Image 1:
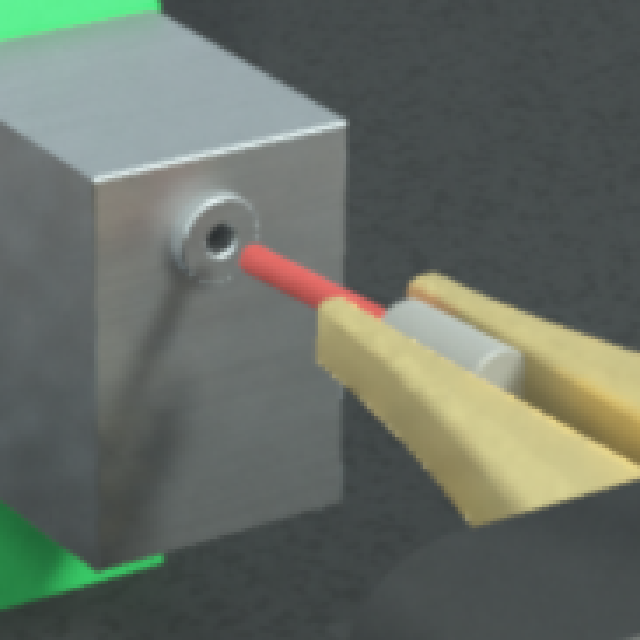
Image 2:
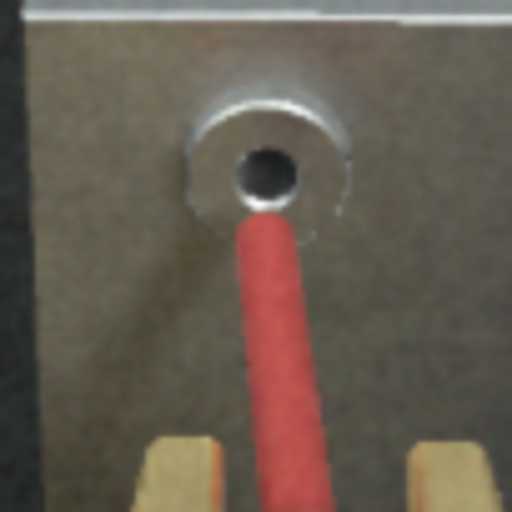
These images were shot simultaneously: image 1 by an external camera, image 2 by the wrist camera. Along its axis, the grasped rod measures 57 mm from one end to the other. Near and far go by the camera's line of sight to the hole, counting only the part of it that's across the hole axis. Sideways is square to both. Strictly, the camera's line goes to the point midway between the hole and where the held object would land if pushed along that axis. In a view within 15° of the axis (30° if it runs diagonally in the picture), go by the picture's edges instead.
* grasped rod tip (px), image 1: (252, 258)
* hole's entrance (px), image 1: (221, 240)
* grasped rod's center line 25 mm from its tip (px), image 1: (357, 313)
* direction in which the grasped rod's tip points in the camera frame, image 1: [-0.70, -0.38, 0.61]
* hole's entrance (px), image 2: (266, 178)
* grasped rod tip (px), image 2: (265, 239)
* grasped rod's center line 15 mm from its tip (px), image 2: (280, 367)
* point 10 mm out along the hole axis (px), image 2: (264, 252)
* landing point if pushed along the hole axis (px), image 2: (266, 176)
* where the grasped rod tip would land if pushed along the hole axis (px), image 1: (221, 239)
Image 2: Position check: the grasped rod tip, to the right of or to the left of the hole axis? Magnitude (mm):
0.0 mm
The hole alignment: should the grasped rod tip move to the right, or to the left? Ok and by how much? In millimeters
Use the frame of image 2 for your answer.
0.0 mm
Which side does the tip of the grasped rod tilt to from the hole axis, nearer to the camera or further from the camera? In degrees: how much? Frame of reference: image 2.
0 deg
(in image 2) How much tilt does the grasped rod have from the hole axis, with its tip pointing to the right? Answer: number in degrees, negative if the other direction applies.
-5
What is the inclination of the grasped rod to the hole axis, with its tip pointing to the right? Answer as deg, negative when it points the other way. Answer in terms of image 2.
-5
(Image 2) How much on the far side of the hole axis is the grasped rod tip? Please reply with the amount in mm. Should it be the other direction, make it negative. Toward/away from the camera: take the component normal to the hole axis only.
-0.1
